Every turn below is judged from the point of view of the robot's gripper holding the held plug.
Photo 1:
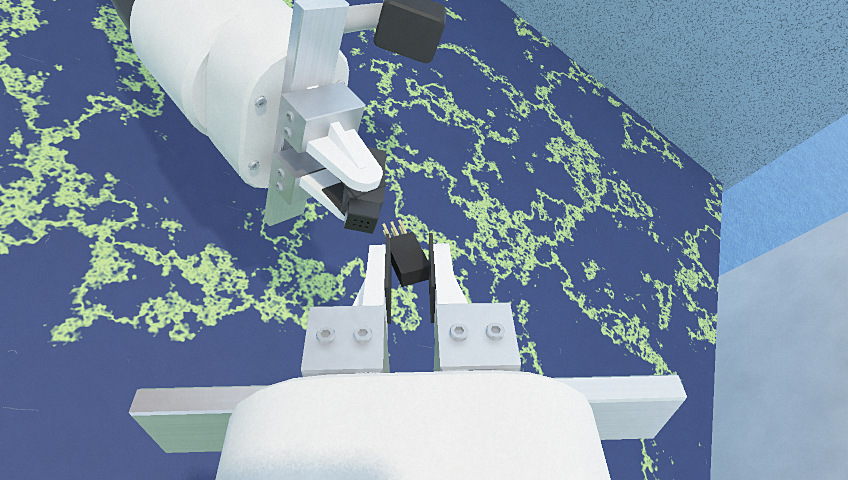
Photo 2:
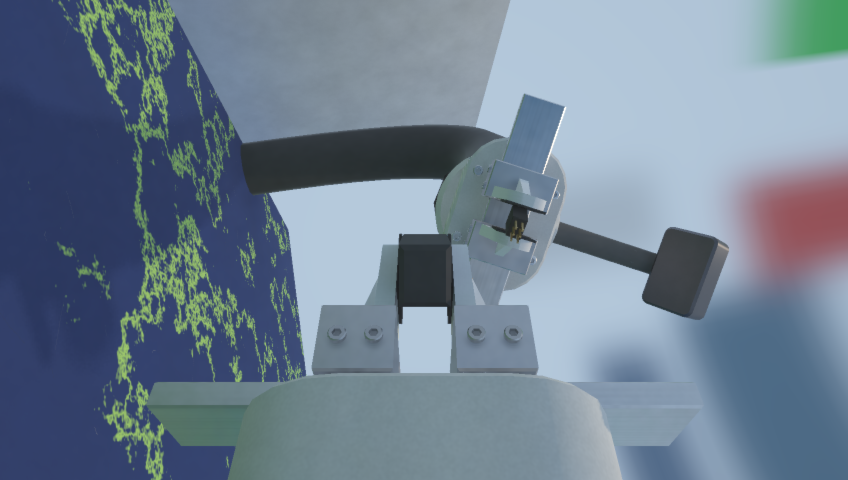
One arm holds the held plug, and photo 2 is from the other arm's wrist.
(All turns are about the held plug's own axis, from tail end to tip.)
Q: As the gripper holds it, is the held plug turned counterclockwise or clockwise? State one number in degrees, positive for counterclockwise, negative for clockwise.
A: 1
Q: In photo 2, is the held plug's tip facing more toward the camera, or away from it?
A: Toward
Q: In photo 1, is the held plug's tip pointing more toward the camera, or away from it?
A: Away
